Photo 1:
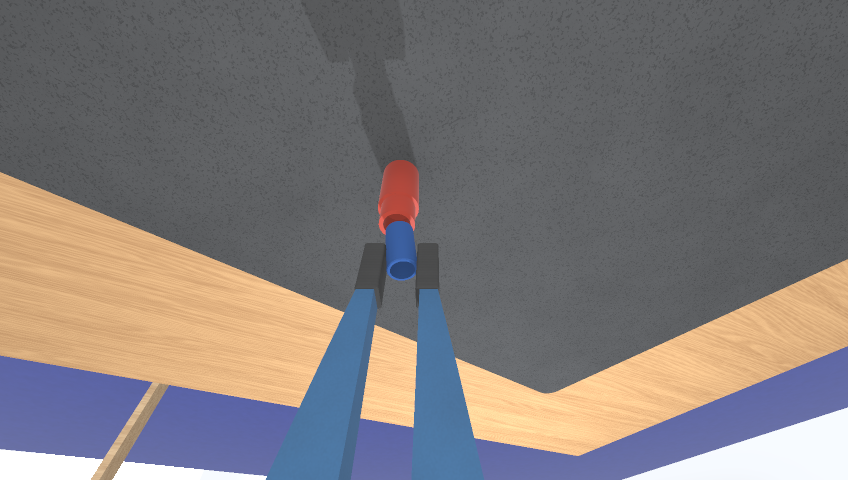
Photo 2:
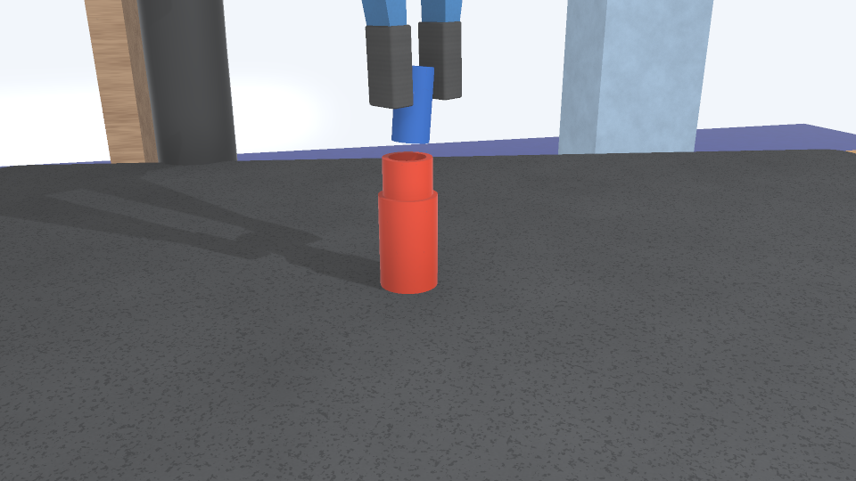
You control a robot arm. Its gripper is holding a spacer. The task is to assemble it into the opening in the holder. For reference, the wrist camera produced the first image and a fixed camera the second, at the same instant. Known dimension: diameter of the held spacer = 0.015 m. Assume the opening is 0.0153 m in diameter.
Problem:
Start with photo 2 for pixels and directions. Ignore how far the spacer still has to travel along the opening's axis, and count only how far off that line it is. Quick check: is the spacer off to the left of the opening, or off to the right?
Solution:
It's off to the right.

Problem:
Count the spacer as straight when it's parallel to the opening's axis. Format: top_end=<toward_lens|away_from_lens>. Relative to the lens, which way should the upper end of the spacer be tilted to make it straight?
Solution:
top_end=toward_lens

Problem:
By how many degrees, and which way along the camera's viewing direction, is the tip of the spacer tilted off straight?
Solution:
4.1° toward the camera

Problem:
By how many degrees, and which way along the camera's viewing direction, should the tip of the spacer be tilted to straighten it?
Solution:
4.1° away from the camera

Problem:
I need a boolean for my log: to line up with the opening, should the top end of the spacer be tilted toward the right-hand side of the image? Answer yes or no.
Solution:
no

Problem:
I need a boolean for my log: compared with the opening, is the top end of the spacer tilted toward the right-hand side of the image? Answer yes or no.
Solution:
yes

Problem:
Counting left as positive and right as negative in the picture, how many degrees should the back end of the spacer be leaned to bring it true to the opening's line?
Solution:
4.2°
